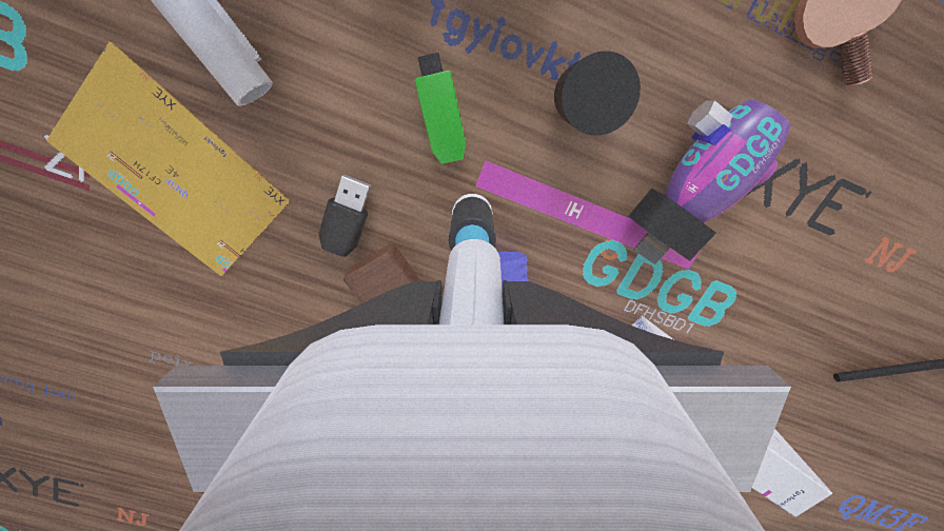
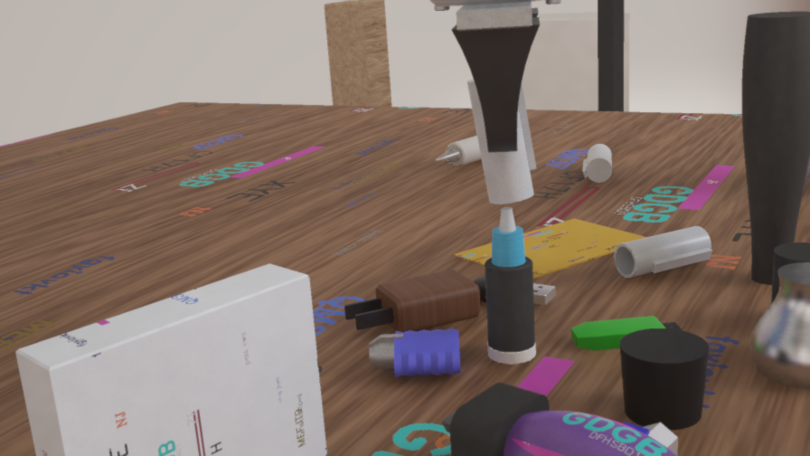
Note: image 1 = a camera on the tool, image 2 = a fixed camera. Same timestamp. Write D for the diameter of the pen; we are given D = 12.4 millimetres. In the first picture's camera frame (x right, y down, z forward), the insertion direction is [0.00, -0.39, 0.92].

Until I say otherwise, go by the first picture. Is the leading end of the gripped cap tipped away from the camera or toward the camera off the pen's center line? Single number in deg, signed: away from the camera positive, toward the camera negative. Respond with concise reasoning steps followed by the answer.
If it were straight, the gripped cap would be seen about 23° from end-on
It's seen about 31° from end-on
Its back end leans 31 - 23 = 8° away from the camera, so its leading end points toward the camera
Answer: -8
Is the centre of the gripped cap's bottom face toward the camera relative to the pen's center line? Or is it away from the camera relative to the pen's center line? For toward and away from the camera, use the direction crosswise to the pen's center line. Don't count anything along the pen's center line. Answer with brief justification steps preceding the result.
The first picture: leading end at [474, 261], pen at [472, 262]
The second picture: leading end at [511, 198], pen at [506, 208]
Let g be the gap along the axis, d the offset away from the first picture's camera, and s the offset to the right in the first picture
s ≈ 0.6 mm
In the first picture it looks -0.3 mm out along the axis: 0.39 g + 0.92 d - 0.01 s = -0.3
In the second picture it looks 3.5 mm out along the axis: 0.96 g + 0.01 d - 0.27 s = 3.5
Solving: g = 3.8 mm, d = -1.9 mm
Answer: toward
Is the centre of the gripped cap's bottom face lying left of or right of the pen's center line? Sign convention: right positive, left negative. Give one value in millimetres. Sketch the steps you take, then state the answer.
Leading end at [474, 261], pen at [472, 262]
Gap along the axis ≈ 3.8 mm
Pushed straight on, it lands at [474, 256]
Its miss has a component of 2.0 px right
Scale that way ≈ 3.1 px/mm
Offset = 2.0 / 3.1 = 0.6 mm
Answer: 0.6
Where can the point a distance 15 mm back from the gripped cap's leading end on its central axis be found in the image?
[473, 288]
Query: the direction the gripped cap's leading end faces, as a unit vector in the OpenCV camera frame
[0.03, -0.52, 0.85]
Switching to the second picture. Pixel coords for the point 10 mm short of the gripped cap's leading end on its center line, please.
[506, 171]
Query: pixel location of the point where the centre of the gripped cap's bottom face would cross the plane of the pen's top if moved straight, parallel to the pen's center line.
[512, 208]
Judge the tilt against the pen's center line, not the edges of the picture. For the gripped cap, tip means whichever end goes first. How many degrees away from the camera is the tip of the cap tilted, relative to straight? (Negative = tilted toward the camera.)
-2°
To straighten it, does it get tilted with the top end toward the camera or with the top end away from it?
Top toward
